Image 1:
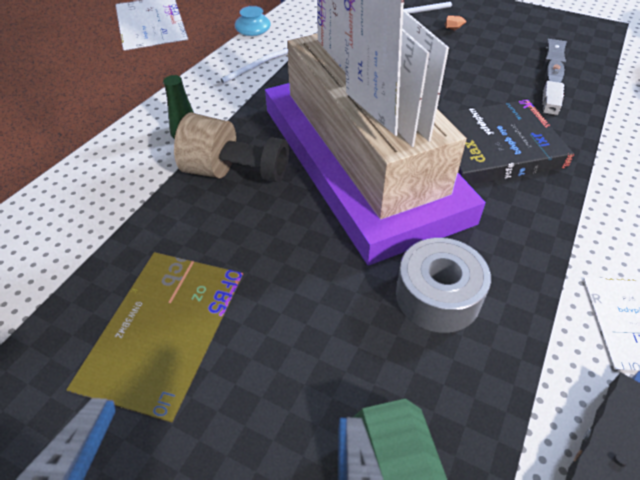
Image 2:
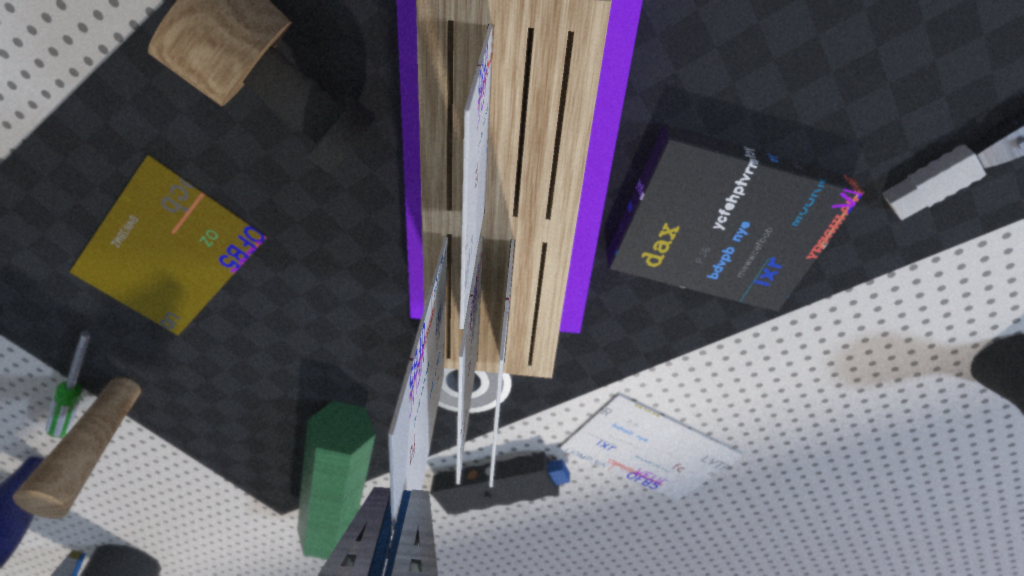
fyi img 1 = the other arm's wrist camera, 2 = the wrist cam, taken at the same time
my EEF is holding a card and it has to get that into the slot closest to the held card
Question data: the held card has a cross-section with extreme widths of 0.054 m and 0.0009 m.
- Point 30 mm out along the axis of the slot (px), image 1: (374,71)
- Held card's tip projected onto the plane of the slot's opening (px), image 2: (446,300)

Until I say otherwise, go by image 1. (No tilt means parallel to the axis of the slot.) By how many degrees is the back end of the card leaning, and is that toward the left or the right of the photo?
4°, toward the left.

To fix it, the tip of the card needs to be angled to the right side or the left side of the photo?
It needs to be angled to the left side.
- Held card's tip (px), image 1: (369,113)
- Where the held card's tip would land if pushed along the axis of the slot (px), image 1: (369,121)
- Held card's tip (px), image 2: (444,310)
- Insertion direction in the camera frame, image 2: [0.06, -0.63, 0.78]
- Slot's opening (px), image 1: (370,121)

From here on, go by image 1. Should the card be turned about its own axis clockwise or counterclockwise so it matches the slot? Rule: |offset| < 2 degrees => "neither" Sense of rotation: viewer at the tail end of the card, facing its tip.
neither
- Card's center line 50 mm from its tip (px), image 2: (420,414)

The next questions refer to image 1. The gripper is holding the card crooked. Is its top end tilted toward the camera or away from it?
away

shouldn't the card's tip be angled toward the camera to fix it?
no
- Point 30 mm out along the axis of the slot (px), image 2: (435,365)
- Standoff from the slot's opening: 5.5 mm
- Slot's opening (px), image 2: (448,301)

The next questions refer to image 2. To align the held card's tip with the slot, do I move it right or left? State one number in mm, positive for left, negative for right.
-0.8
